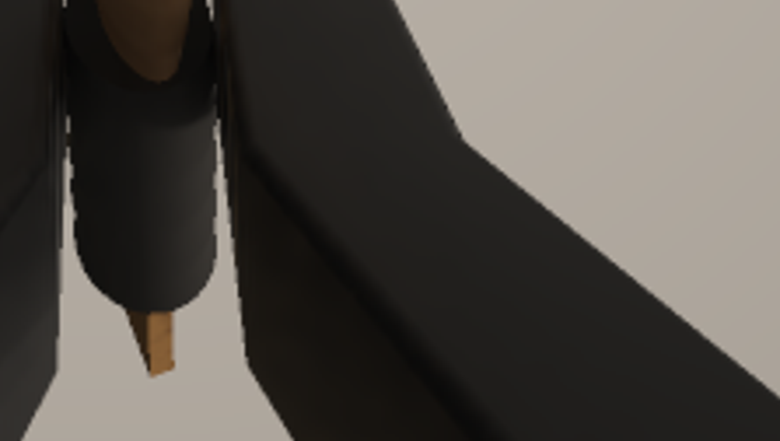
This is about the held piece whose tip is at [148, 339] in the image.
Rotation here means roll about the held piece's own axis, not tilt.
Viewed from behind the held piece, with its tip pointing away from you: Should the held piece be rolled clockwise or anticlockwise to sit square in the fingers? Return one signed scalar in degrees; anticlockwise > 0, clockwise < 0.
-18

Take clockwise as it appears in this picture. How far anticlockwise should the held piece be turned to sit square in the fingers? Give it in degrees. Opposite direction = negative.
-18

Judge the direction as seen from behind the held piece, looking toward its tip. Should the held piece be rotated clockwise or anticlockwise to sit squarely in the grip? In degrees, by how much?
clockwise, 18°

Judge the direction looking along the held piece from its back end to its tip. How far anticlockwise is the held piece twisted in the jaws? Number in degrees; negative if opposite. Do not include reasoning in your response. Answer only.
18

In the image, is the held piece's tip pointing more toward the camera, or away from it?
away
